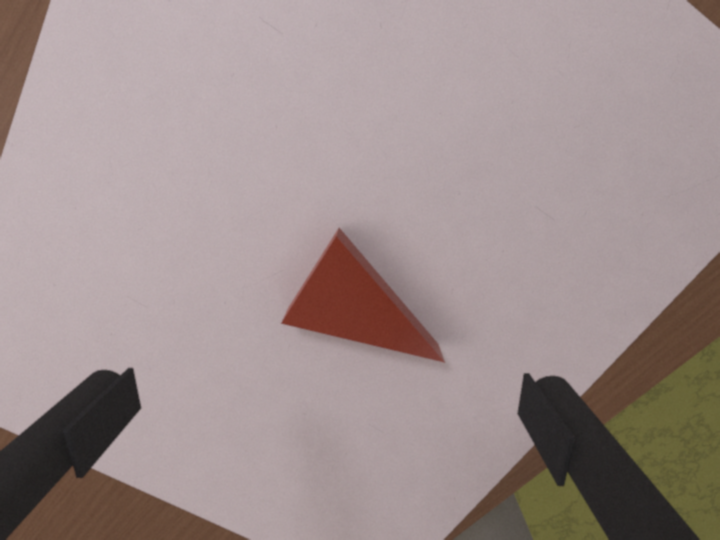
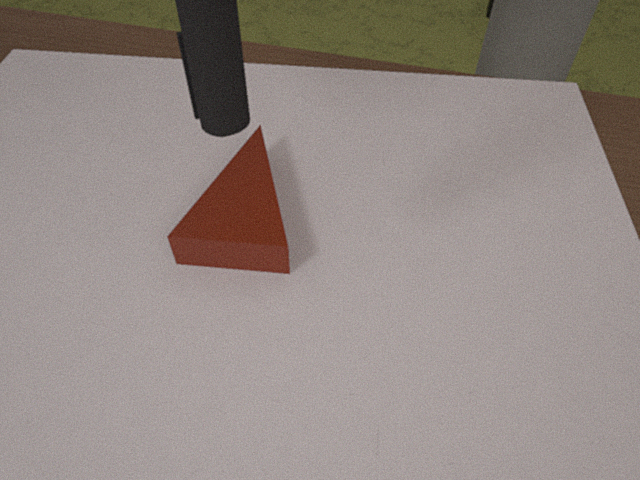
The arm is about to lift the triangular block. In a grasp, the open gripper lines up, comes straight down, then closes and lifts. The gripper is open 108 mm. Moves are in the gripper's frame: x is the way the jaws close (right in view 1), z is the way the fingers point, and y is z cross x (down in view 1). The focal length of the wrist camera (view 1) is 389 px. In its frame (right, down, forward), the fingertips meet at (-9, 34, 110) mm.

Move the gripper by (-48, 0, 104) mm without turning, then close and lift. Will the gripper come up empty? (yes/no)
yes

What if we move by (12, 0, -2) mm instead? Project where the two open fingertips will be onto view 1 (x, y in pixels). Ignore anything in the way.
(175, 392) and (564, 398)

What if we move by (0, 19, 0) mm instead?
(149, 442) and (511, 448)
